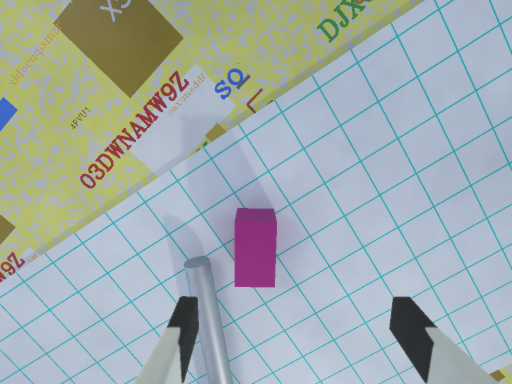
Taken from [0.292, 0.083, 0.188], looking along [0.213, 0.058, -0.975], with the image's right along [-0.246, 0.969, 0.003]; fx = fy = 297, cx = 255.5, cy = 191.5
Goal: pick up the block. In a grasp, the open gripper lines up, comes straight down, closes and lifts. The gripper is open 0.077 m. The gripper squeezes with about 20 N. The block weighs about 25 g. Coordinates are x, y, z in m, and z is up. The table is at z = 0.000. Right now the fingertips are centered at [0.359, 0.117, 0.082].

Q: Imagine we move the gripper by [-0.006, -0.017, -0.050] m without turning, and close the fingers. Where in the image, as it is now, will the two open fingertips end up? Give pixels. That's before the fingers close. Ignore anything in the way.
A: [187, 242] and [325, 242]

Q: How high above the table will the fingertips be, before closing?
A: 0.033 m

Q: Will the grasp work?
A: No.
